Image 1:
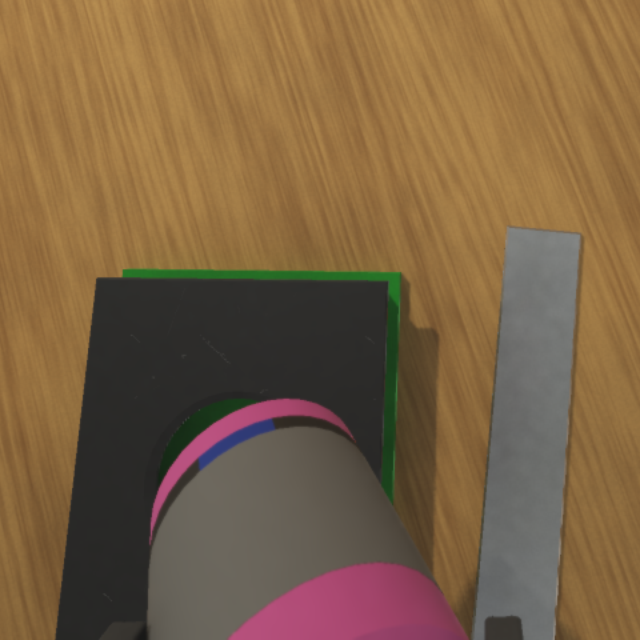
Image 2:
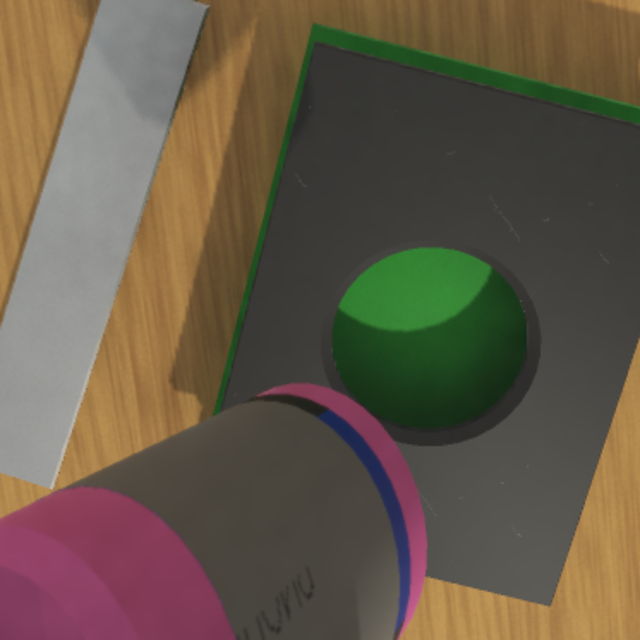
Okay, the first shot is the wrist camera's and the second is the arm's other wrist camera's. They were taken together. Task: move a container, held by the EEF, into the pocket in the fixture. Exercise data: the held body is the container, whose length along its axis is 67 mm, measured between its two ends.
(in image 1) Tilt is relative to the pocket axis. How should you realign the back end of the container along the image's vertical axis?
Tilt it up
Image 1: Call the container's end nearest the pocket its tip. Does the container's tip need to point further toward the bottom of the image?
Yes
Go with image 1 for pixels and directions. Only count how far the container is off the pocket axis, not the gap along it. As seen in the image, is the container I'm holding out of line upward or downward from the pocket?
upward
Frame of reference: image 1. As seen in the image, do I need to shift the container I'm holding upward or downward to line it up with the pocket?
downward
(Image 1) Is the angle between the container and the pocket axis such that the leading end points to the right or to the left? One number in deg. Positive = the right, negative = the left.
-29
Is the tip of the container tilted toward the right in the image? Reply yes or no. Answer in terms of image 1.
no
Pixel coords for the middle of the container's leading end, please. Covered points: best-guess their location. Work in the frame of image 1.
x=261, y=487
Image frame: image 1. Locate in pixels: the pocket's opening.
x=231, y=482
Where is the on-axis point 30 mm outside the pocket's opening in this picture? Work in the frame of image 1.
x=160, y=556
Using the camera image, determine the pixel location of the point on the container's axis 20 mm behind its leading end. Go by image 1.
x=282, y=566
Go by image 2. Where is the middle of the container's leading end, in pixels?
x=316, y=512
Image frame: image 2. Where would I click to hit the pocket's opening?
x=430, y=345
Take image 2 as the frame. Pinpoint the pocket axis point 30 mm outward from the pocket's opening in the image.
x=455, y=466
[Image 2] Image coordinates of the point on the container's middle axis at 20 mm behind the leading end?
x=238, y=580
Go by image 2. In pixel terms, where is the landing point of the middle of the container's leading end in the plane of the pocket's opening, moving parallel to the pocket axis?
x=323, y=379
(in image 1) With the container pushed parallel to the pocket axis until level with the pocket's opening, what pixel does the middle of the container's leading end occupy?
x=309, y=429
